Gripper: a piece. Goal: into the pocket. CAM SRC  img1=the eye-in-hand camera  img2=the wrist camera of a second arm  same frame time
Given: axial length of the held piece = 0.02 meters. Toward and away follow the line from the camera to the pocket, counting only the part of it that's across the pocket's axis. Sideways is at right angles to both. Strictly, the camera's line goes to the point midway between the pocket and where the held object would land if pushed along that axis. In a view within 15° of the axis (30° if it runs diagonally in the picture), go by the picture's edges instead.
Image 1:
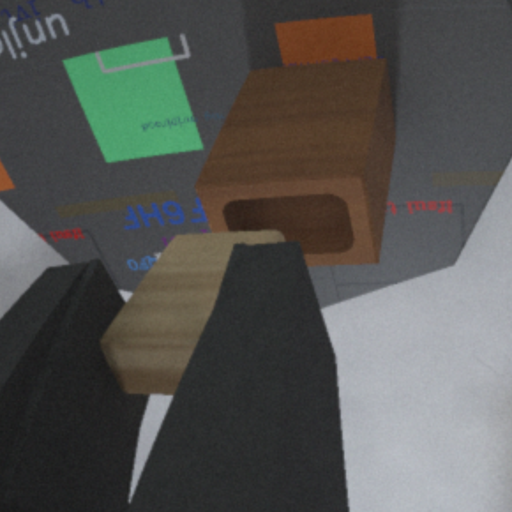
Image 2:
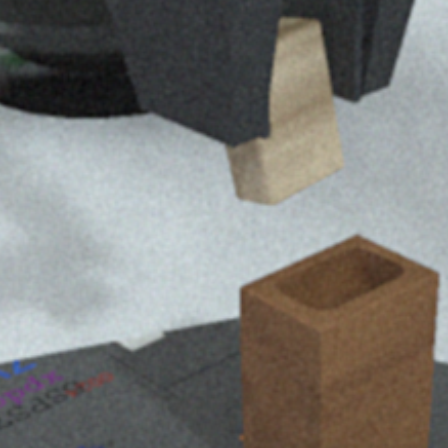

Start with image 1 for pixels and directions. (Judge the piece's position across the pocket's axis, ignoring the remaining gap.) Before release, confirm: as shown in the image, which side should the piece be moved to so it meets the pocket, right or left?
Right

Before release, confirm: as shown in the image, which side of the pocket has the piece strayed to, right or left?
Left

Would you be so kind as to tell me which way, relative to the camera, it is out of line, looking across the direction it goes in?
Toward the camera

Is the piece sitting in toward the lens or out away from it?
in

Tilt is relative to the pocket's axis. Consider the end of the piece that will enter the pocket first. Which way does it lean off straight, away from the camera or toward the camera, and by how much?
Away from the camera, 8°

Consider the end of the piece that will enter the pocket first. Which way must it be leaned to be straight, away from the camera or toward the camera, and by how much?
Toward the camera, 8°

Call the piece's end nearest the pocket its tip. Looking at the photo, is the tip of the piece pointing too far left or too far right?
It's pointing too far right.
